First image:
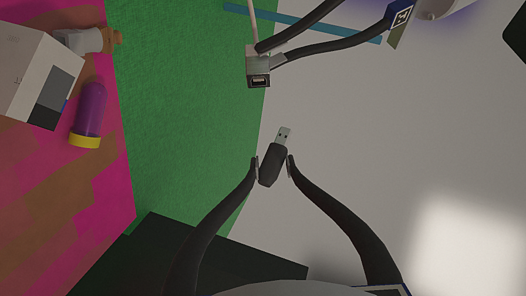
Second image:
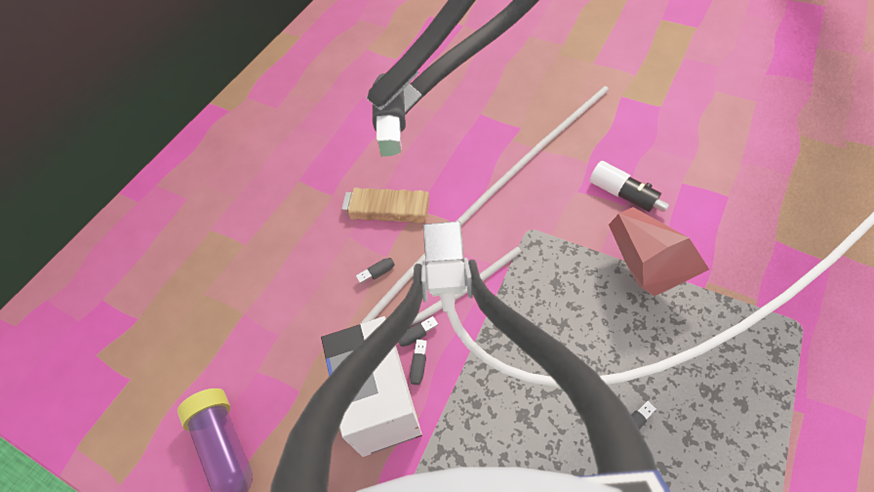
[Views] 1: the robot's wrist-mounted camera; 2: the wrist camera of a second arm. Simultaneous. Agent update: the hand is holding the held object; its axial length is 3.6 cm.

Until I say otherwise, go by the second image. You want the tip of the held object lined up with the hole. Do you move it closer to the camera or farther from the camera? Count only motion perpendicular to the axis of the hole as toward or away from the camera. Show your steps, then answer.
The second image: tip at [389, 148], hole at [442, 226]
The first image: tip at [286, 130], hole at [258, 81]
Let g be the gap along the axis, d the offset away from the second image's camera, and s the offset to the right in the second image
s ≈ -16.0 mm
In the second image it looks 27.7 mm out along the axis: 0.98 g - 0.21 d - 0.01 s = 27.7
In the first image it looks 14.7 mm across the axis (right is positive): -1.0 d - 0.08 s = 14.7
Solving: g = 25.2 mm, d = -13.4 mm
Answer: farther
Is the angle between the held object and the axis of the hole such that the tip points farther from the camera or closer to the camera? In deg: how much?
25 deg closer
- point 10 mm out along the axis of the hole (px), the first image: [259, 95]
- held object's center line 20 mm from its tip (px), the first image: [274, 159]
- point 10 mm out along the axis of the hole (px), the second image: [439, 199]
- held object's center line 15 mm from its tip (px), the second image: [388, 117]
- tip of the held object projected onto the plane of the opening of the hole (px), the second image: [394, 221]
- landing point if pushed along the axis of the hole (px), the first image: [282, 95]
